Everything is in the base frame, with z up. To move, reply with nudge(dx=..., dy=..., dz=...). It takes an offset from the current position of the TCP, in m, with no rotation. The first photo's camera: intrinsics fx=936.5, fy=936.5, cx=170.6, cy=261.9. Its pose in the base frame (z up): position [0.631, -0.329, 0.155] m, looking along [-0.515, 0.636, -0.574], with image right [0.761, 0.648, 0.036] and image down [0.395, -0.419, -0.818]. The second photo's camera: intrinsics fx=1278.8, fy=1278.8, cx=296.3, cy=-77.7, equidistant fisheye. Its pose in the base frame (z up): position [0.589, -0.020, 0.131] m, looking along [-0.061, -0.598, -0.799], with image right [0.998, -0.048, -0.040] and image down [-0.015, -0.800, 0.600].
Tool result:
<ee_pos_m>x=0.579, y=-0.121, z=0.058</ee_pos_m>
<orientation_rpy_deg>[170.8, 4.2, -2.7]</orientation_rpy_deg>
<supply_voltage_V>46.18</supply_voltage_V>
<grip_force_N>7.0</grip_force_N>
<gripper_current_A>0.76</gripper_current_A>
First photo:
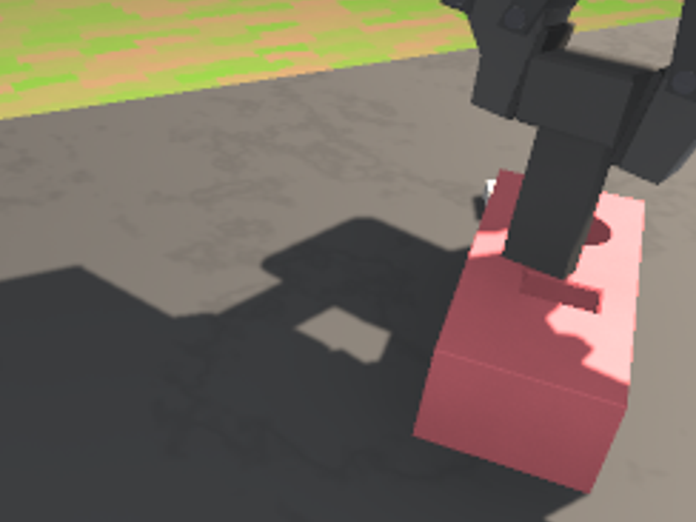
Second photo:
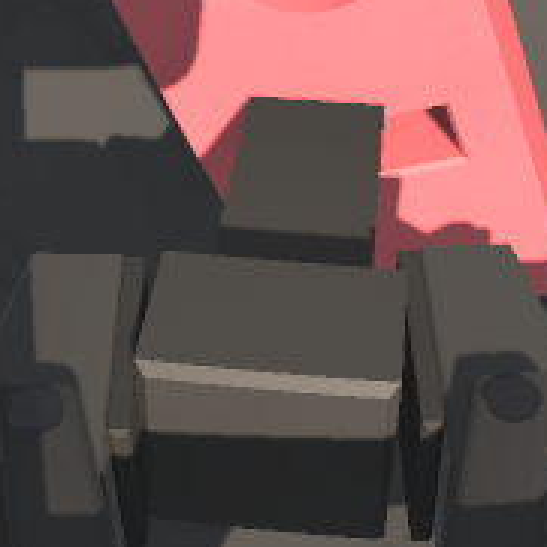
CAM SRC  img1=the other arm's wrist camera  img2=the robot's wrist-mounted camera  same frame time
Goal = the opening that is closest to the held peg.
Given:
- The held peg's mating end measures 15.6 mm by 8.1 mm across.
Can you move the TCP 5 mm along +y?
nudge(dx=0.000, dy=0.005, dz=0.000)
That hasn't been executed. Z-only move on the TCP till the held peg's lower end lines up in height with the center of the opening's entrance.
nudge(dx=0.000, dy=0.000, dz=-0.001)
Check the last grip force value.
7.0 N
